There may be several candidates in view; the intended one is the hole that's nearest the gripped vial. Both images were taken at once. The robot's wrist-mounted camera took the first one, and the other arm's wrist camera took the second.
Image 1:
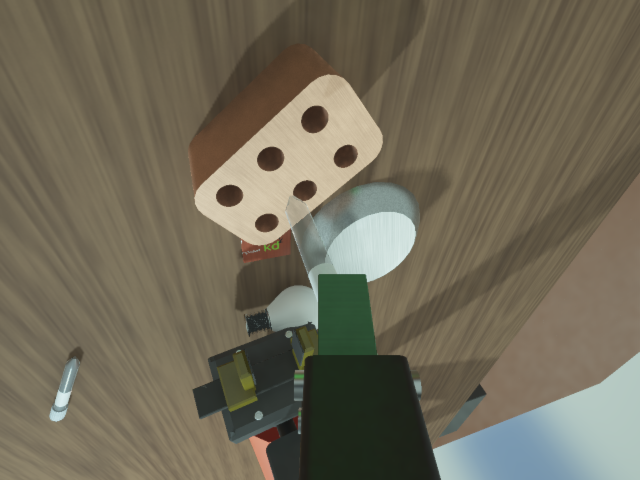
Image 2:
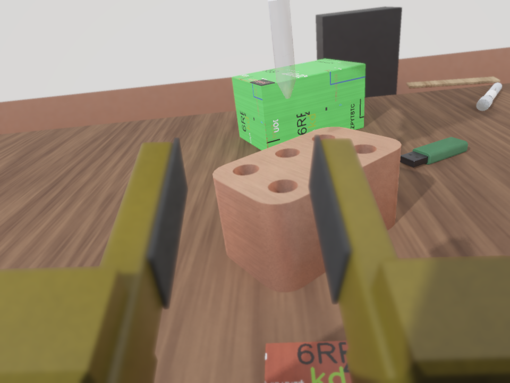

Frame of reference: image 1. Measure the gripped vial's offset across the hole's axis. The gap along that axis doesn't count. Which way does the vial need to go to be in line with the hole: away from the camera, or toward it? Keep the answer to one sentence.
It needs to go toward the camera.

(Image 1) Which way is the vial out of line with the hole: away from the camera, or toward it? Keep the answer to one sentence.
It is out of line away from the camera.

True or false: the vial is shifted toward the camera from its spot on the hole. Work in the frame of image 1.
False

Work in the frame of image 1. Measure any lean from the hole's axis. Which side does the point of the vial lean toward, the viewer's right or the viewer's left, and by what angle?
The viewer's right, 2°

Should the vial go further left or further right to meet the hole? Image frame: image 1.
left

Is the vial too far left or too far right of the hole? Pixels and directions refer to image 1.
right
